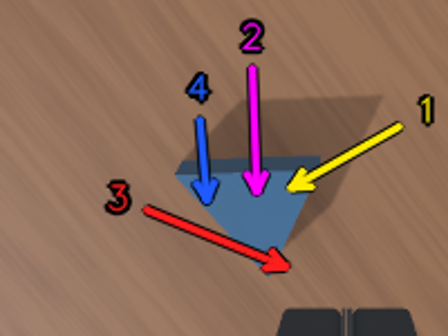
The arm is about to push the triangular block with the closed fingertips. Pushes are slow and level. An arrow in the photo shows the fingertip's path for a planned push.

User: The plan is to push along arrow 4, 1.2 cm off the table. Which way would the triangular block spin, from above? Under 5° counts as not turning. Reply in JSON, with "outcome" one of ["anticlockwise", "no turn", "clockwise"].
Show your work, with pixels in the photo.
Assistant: The push goes from [199, 119] to [207, 200].
In the photo, it goes mostly down.
The center of mass is at [256, 200].
The push's line passes left of the center of mass.
Pushing down, left of the center of mass, turns it counterclockwise.
Answer: {"outcome": "anticlockwise"}
